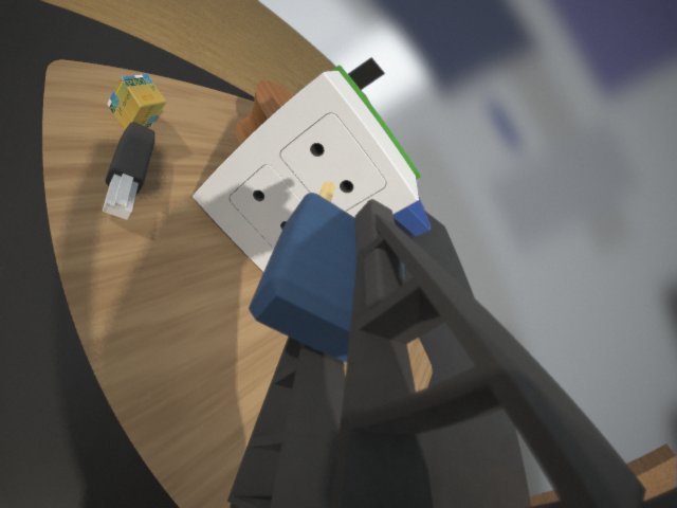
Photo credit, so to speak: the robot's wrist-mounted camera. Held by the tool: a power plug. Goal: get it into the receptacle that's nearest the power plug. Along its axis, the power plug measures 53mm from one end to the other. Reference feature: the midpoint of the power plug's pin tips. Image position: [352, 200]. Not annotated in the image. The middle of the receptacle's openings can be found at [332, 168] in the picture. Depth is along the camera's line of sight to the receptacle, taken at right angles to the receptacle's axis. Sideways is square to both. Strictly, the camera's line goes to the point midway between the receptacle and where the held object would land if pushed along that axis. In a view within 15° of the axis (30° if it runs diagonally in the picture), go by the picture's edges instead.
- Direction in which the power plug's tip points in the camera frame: [0.14, -0.67, 0.73]
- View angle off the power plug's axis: 33°
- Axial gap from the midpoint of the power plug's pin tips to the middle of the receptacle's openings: 1.9 cm
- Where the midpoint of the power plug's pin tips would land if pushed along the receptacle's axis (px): [358, 180]

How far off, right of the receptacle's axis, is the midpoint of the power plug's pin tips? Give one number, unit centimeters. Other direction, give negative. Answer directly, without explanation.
1.2

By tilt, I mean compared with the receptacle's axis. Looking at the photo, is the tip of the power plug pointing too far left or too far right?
It's pointing too far left.

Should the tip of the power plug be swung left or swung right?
It should be swung right.

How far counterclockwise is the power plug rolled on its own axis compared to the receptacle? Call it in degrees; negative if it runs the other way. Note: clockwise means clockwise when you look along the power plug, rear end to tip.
17

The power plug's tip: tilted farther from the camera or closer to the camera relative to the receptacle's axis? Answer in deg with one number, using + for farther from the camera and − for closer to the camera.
-6

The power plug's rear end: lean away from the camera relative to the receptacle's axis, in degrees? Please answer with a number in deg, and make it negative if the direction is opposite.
6

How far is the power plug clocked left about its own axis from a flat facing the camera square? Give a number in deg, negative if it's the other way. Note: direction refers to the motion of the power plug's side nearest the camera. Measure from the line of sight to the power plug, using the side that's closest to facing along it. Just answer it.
-25
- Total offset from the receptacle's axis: 1.2 cm
